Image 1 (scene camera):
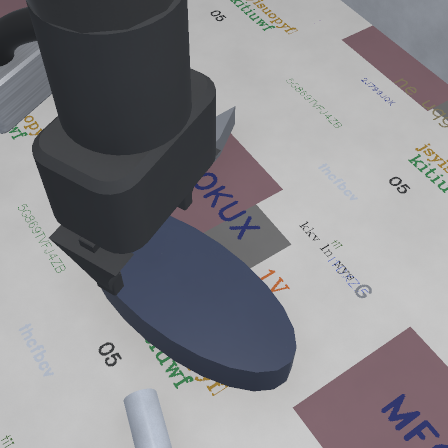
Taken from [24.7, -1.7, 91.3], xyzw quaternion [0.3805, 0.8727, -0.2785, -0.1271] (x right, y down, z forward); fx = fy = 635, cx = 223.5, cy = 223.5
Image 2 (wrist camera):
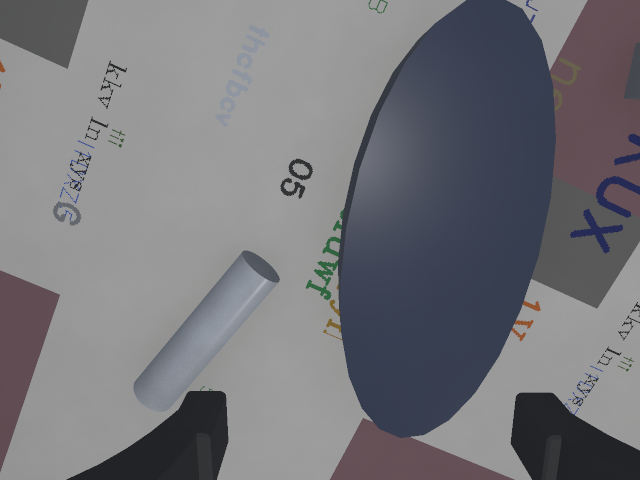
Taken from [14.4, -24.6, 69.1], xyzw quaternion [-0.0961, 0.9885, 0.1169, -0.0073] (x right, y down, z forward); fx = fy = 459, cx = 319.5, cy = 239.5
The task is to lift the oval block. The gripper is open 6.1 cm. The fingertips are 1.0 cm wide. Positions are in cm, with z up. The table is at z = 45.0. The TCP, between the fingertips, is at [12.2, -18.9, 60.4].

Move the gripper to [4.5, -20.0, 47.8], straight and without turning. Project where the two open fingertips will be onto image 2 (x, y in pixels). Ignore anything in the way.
[443, 266] and [569, 266]

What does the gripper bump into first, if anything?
The oval block

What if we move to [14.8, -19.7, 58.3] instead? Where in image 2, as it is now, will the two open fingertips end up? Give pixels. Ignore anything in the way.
[147, 322] and [388, 323]
